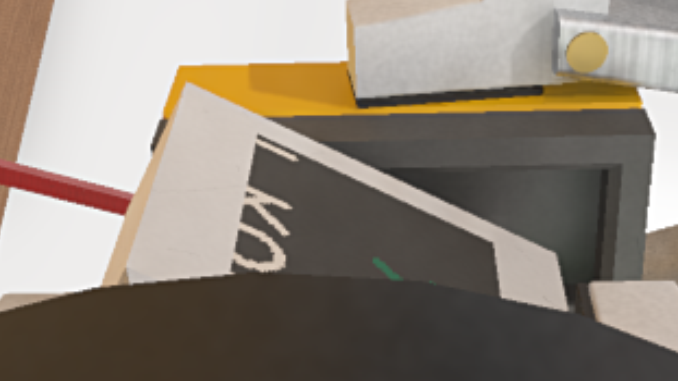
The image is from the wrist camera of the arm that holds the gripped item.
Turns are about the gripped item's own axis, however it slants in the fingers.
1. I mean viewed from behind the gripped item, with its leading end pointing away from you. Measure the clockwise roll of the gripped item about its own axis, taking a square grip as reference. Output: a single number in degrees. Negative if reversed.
29
